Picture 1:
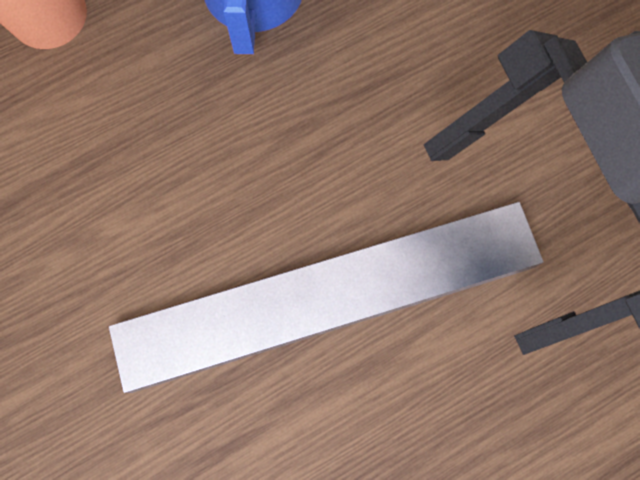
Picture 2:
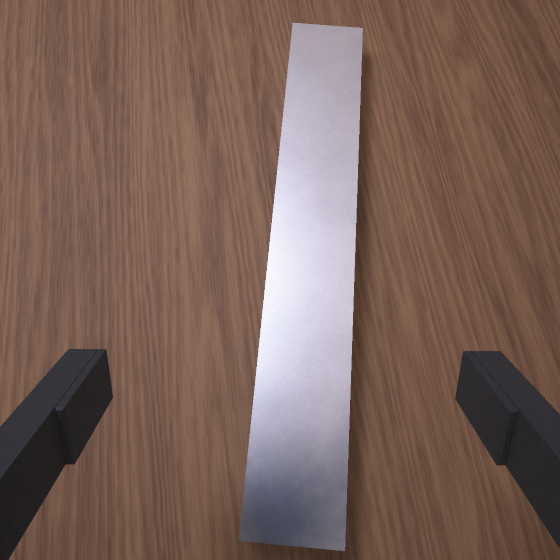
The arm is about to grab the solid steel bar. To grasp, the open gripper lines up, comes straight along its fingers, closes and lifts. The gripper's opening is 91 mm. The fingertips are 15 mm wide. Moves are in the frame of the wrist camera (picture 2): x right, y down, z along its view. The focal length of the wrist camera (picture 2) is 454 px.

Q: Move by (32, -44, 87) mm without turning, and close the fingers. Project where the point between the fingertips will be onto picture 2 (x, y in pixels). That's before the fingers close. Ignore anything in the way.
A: (353, 238)

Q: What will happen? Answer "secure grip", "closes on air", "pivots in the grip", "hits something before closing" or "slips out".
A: secure grip

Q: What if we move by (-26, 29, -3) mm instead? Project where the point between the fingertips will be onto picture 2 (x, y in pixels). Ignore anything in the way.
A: (184, 487)

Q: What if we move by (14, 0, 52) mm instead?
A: (320, 345)

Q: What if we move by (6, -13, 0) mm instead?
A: (309, 323)

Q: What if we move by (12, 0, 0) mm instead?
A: (329, 373)
